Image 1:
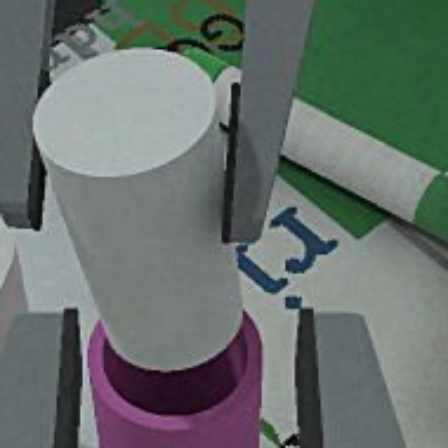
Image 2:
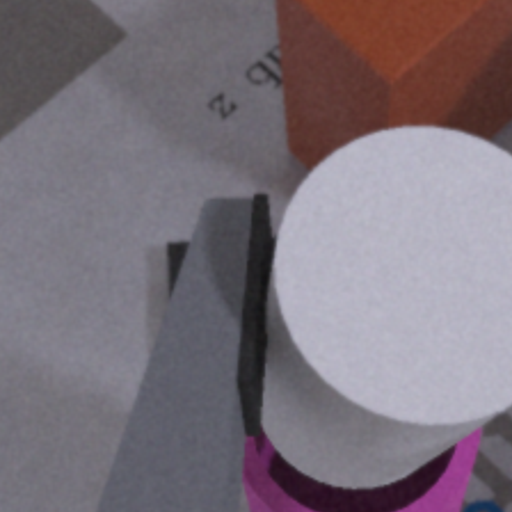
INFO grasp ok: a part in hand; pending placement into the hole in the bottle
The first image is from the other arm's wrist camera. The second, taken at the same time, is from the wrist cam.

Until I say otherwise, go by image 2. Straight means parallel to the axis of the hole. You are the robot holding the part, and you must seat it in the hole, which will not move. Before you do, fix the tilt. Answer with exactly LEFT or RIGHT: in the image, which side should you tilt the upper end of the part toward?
LEFT
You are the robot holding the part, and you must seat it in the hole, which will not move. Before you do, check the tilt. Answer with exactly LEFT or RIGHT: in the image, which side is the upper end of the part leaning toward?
RIGHT
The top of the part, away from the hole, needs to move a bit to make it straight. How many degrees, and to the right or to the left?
8° to the left
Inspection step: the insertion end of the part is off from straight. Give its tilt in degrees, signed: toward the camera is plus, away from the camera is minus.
-5°
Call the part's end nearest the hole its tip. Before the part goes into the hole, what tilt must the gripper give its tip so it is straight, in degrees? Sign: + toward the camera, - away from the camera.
+5°
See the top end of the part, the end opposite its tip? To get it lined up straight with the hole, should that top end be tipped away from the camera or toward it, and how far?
Away from the camera, 5 degrees.
